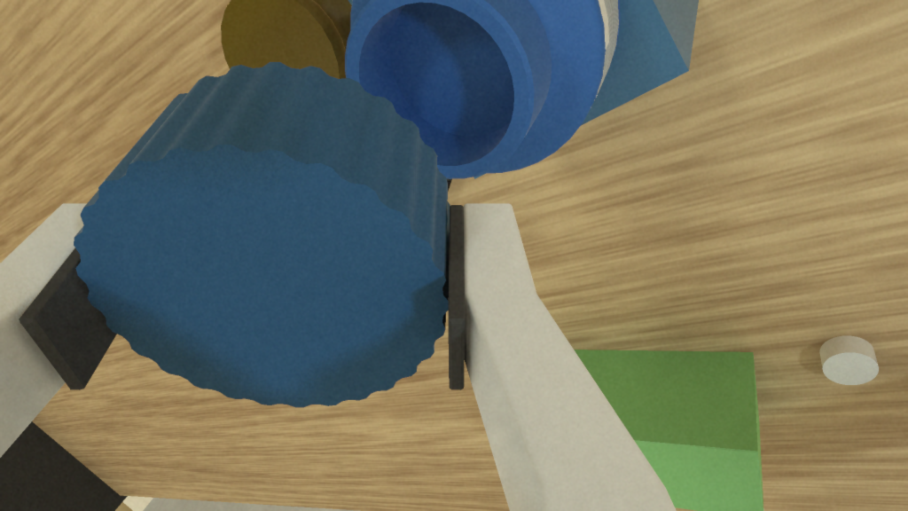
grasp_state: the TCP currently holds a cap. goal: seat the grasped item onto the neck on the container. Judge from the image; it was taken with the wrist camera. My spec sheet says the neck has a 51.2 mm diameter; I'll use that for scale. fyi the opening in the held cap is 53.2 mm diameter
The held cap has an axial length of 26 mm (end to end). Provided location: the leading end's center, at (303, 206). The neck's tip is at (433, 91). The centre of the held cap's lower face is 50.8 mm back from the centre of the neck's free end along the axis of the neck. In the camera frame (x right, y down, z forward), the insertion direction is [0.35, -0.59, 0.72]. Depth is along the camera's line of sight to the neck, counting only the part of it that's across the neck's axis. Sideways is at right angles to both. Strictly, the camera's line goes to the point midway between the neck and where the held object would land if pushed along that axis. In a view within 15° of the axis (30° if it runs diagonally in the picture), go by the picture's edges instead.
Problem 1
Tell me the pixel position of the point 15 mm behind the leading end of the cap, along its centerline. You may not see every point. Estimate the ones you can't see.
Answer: (286, 257)

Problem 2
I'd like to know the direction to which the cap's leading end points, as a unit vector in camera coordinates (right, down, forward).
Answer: [0.00, -0.66, 0.75]

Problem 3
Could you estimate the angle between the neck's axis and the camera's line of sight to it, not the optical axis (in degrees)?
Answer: 32

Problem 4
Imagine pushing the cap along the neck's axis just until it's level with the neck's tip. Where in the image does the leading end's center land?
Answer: (410, 103)

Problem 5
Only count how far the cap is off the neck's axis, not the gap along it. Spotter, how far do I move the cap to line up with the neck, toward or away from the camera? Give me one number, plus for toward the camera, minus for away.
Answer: +7.5 mm

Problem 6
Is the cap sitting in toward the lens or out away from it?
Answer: out

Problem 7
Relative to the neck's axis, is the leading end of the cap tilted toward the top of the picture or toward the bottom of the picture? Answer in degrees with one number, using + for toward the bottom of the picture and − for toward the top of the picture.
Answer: -16

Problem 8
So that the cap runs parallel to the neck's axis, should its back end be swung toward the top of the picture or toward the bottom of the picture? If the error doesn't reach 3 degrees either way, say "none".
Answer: up

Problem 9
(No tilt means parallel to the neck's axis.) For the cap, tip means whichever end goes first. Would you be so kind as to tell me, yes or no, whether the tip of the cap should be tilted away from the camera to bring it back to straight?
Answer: No

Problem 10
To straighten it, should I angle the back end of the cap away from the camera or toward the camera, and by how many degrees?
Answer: Away from the camera, 13 degrees
